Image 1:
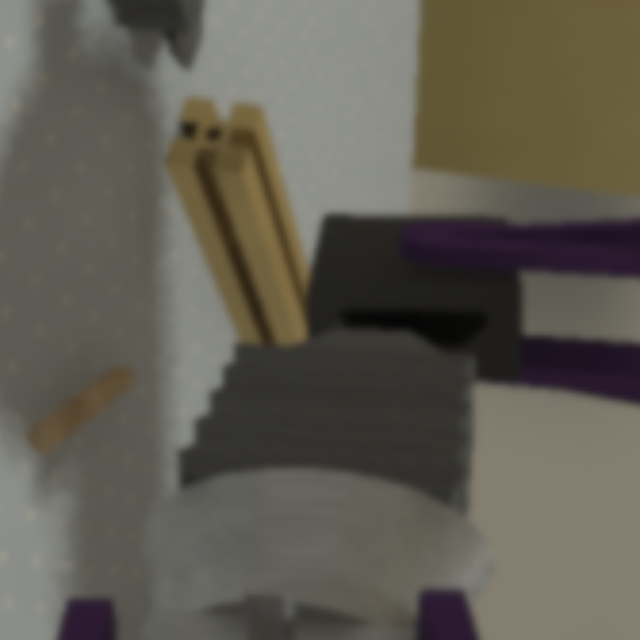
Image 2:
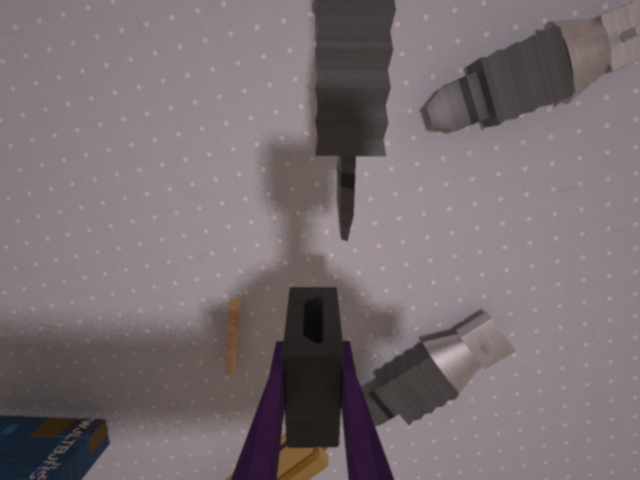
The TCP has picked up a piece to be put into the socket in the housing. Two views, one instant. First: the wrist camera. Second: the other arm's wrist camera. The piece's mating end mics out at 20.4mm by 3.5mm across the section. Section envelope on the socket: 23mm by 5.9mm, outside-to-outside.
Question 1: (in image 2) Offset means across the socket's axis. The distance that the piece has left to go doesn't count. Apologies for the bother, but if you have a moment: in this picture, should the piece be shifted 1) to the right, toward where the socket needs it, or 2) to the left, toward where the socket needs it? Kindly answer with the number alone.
2

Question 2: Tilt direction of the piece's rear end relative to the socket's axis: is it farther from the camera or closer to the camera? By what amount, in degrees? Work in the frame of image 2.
Farther, 4.2°

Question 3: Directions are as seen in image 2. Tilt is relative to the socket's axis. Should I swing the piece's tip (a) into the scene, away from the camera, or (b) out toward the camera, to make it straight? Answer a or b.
a

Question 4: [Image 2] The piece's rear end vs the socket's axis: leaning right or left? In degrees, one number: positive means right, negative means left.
-0.6

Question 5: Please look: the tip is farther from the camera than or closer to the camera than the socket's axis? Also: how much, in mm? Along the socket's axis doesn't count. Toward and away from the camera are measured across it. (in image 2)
Farther, 6.1 mm
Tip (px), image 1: [373, 335]
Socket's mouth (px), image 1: [414, 330]
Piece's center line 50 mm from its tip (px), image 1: [323, 517]
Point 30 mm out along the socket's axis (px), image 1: [414, 411]
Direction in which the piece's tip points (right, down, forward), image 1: [0.16, -0.27, 0.95]
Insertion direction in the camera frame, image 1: [0.09, -0.27, 0.96]
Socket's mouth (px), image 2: [313, 316]
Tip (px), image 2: [343, 235]
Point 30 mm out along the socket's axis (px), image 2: [313, 224]
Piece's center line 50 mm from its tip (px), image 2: [348, 39]
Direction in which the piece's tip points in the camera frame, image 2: [0.00, 0.94, 0.35]
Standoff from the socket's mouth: 24.5 mm
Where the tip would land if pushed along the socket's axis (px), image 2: [340, 305]
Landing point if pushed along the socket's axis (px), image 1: [377, 277]
